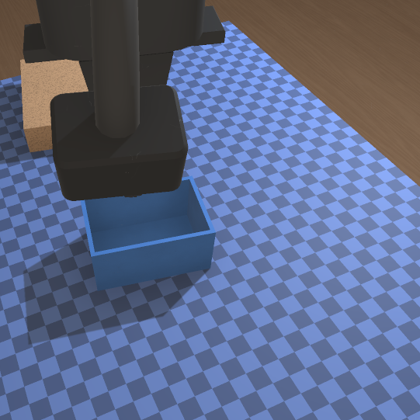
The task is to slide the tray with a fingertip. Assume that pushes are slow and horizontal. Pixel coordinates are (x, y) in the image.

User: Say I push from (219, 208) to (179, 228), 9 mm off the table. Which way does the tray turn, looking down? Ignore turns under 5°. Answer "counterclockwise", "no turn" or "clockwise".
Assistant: no turn
